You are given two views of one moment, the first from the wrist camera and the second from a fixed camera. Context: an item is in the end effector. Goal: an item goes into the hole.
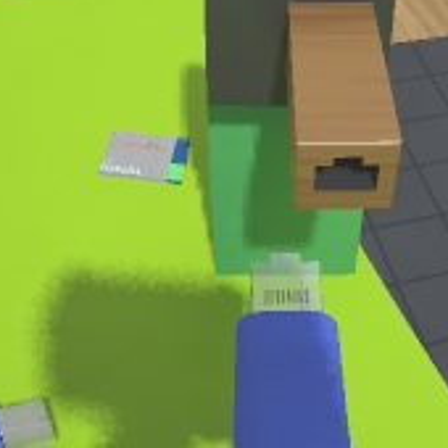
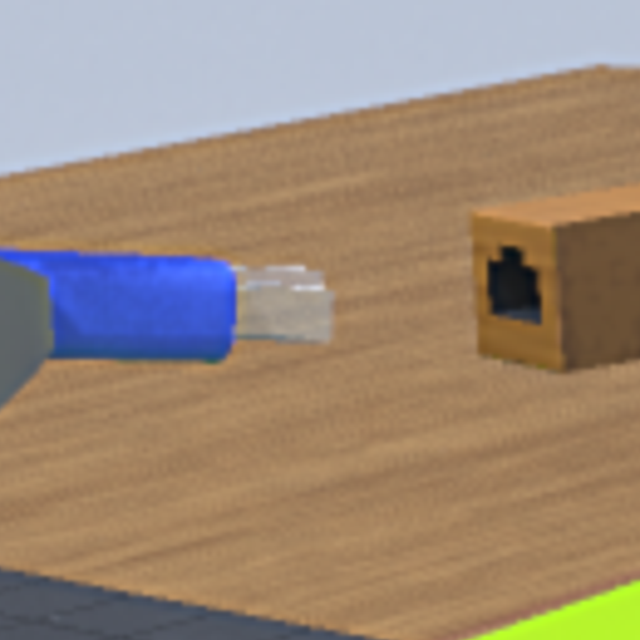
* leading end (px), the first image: (285, 274)
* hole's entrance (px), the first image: (346, 178)
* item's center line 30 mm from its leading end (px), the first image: (290, 407)
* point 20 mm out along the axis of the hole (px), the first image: (356, 257)
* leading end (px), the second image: (310, 313)
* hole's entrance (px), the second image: (513, 291)
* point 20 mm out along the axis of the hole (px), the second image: (380, 314)
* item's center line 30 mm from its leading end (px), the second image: (102, 306)
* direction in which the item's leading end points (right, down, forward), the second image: [0.87, 0.03, 0.50]
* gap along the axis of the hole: 2.3 cm
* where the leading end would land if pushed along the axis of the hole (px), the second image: (462, 288)
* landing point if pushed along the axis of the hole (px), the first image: (281, 181)
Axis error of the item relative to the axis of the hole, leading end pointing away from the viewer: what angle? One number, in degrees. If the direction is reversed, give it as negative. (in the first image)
10
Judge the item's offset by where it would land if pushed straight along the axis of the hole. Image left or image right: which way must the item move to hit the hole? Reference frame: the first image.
Image right
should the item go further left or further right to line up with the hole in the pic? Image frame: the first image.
further right
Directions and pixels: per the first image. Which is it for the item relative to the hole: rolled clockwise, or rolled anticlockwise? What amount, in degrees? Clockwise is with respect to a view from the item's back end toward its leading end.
anticlockwise, 2°
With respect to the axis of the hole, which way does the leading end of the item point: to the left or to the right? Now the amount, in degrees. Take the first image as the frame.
0°
